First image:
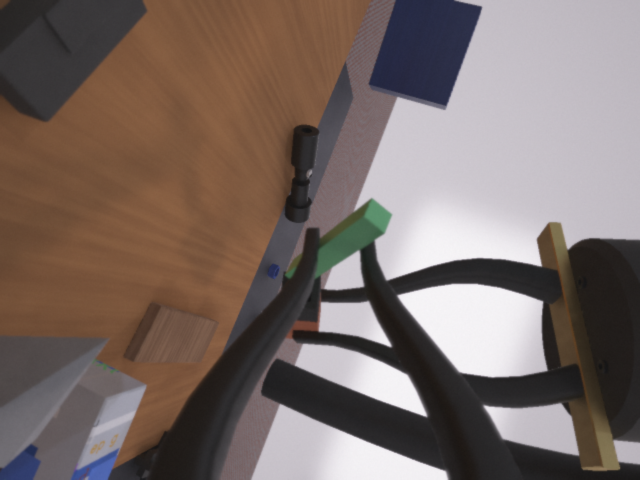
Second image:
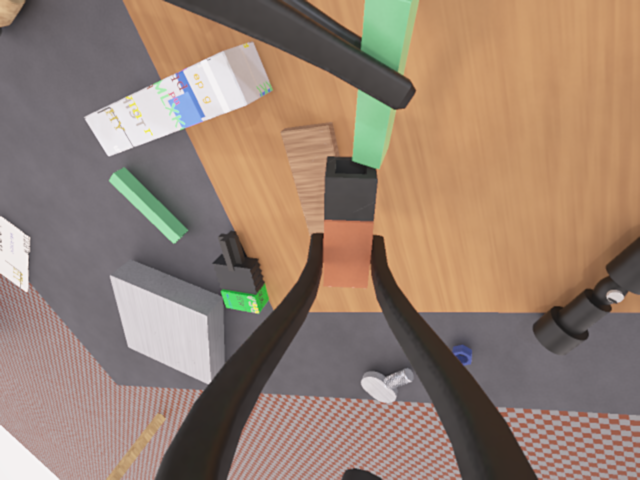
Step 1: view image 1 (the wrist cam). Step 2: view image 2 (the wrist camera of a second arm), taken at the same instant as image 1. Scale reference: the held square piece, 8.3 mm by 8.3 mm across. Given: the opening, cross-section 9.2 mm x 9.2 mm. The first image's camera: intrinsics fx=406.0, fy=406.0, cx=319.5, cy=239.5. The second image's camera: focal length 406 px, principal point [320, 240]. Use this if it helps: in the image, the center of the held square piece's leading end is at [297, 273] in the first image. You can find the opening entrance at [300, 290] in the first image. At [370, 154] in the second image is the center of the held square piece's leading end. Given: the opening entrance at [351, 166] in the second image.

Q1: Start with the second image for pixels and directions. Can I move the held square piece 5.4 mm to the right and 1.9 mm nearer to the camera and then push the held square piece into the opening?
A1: No. That move goes the wrong way. Tilt the held square piece's tail end 30° further from the camera, pivoting on its tip. Twist it 19° anticlockwise, as seen from its tail end. Move the held square piece 5.4 mm to the left and 1.9 mm nearer to the camera. Then slide it straight in.
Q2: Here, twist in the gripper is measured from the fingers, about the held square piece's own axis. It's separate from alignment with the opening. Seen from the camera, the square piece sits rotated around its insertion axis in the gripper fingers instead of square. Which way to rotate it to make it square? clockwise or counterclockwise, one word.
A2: counterclockwise
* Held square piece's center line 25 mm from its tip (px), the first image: [331, 249]
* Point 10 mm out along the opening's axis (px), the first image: [298, 279]
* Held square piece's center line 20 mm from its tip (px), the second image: [377, 106]
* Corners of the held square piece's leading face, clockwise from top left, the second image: [361, 139], [388, 147], [379, 169], [352, 161]
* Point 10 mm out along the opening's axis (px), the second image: [352, 134]
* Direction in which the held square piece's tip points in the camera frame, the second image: [0.03, 0.40, 0.92]
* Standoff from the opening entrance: 3.4 mm
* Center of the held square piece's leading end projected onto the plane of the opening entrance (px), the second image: [369, 165]
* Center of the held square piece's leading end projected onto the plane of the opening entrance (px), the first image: [297, 276]
